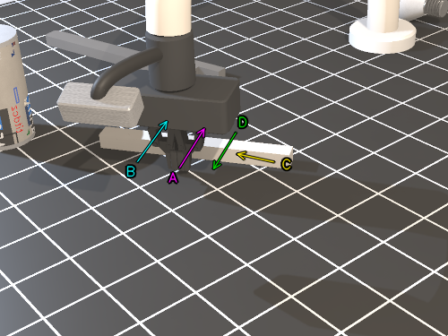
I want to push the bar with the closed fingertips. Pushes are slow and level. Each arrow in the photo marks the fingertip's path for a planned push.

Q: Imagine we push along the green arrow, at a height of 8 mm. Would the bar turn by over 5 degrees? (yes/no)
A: yes

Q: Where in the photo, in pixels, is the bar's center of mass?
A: [194, 147]

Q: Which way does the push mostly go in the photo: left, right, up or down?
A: down
